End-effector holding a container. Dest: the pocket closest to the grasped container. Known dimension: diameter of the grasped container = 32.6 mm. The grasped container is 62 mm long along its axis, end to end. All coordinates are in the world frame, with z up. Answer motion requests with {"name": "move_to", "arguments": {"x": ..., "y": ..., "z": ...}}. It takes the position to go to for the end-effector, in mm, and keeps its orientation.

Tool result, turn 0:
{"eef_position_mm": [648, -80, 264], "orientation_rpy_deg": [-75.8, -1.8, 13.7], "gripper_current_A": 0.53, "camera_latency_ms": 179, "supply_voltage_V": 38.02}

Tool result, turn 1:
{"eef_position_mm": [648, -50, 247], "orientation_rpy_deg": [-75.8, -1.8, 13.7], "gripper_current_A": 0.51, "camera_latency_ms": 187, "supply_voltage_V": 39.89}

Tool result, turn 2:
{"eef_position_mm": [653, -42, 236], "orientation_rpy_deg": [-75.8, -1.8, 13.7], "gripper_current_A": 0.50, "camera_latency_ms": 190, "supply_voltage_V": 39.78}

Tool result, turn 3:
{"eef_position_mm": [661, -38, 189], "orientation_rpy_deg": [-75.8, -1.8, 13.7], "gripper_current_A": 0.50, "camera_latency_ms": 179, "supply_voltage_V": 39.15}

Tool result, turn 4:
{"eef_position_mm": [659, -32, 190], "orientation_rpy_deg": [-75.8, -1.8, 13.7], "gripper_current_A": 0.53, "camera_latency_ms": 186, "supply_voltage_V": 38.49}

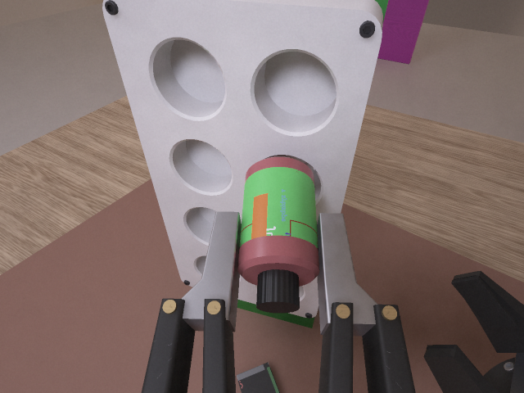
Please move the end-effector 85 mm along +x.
{"name": "move_to", "arguments": {"x": 744, "y": -32, "z": 190}}
